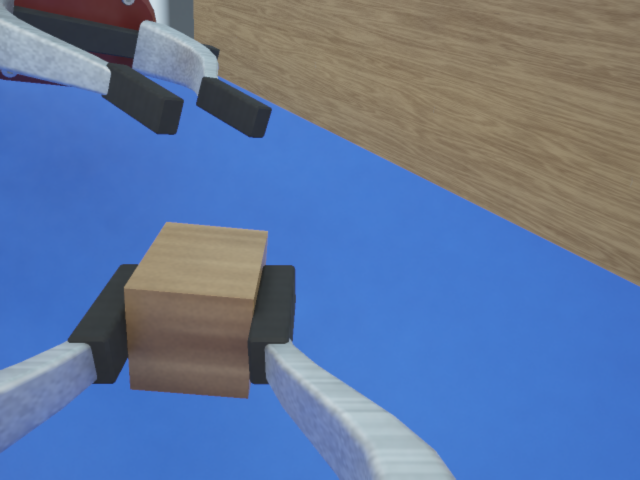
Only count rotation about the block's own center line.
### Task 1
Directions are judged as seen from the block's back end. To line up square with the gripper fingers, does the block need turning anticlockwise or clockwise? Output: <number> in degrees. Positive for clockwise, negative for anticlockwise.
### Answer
-5
